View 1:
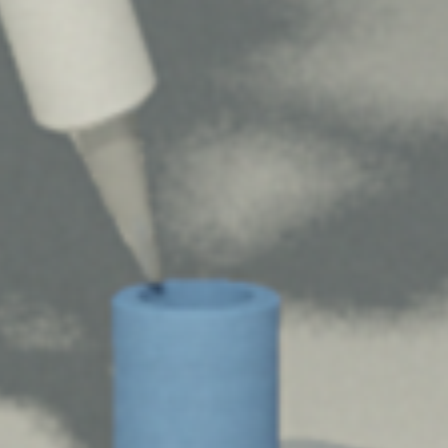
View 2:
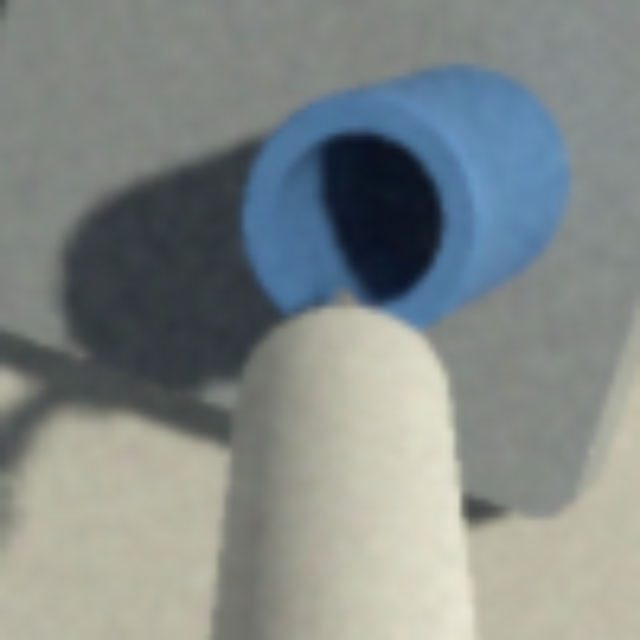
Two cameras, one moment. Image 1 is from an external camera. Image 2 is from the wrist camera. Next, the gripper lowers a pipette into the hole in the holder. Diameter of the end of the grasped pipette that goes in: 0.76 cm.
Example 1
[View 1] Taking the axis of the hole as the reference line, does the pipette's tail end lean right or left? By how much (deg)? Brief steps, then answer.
Leading end at (154, 278)
20 mm back along its center line: (96, 102)
If it were straight, that would be at (153, 83)
The difference has a component of 56.7 px left
At about 9.9 px/mm, that's 56.7 / 9.9 = 5.7 mm
Its tail end leans asin(5.7 / 20) = 17° that way, so its leading end points right
Answer: Left, 17 degrees
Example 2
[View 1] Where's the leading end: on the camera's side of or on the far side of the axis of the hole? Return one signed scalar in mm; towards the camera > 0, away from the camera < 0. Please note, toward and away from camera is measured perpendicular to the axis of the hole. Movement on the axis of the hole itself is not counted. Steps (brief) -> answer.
View 1: leading end at (154, 278), hole at (196, 295)
View 2: leading end at (341, 300), hole at (357, 221)
Let g be the gap along the axis, d the offset away from view 1's camera, and s the offset to the right in view 1
s ≈ -4.2 mm
In view 1 it looks 1.8 mm out along the axis: 0.98 g + 0.2 d = 1.8
In view 2 it looks 2.8 mm out along the axis: 0.33 g + 0.94 d + 0.1 s = 2.8
Solving: g = 1.2 mm, d = 3.0 mm
Answer: -3.0
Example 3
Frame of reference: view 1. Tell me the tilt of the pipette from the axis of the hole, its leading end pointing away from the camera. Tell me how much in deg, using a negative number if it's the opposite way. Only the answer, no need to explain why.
12
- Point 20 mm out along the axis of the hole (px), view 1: (195, 100)
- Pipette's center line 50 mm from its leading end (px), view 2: (341, 616)
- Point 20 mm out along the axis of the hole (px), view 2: (254, 263)
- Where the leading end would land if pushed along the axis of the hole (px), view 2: (347, 297)
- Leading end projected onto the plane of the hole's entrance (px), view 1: (154, 290)
